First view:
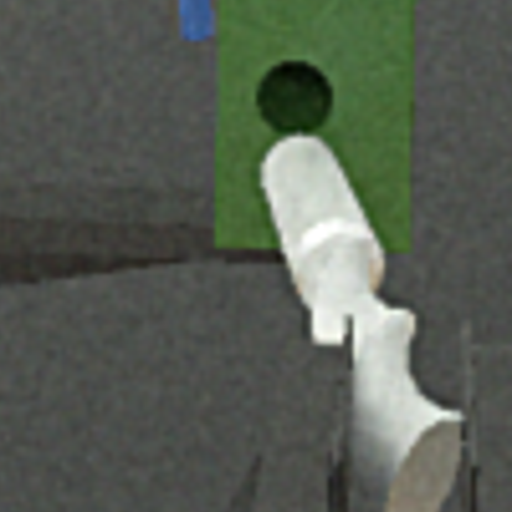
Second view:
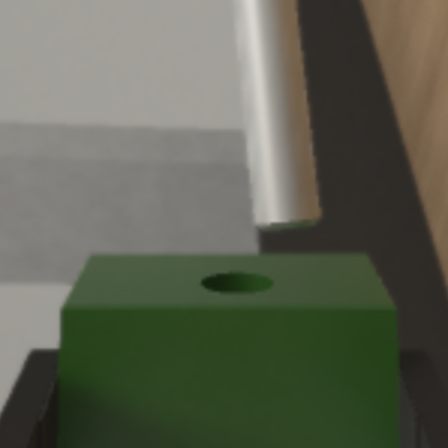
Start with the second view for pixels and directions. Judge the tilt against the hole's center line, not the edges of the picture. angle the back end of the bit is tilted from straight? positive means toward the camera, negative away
-10°

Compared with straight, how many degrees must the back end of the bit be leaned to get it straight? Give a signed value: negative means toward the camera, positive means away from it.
-10°

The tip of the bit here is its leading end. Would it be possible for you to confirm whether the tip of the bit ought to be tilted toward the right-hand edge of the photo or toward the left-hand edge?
It ought to be tilted toward the left-hand edge.

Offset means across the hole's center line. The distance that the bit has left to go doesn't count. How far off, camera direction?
1.7 mm too far from the camera.

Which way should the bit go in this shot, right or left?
It should go left.
